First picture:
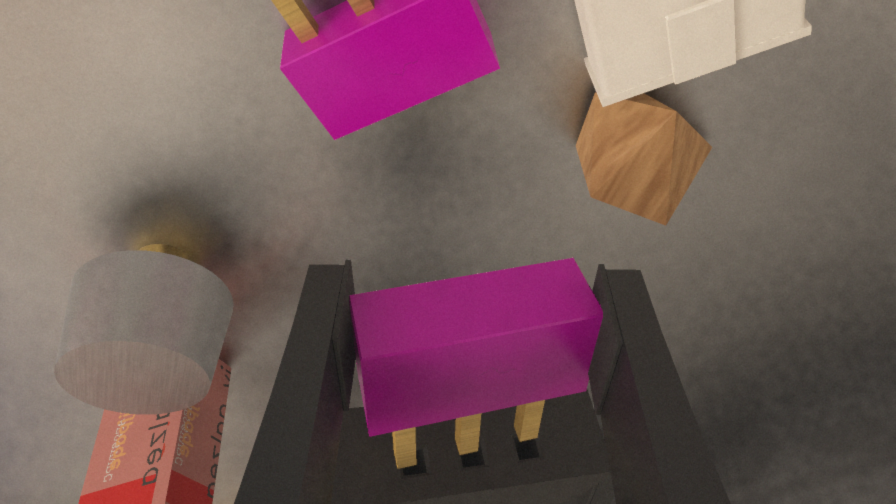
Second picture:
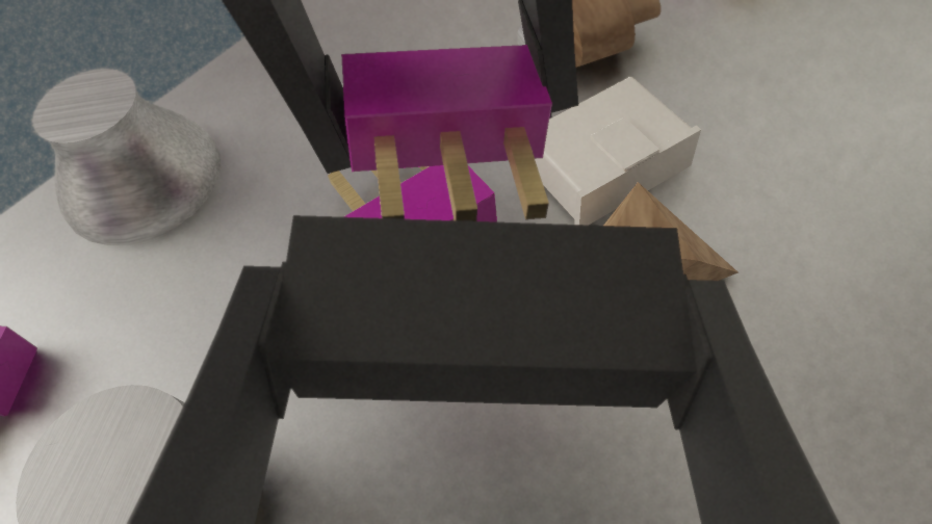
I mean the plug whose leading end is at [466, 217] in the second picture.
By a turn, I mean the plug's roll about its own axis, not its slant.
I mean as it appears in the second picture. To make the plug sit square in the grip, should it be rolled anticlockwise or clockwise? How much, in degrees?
15 degrees anticlockwise
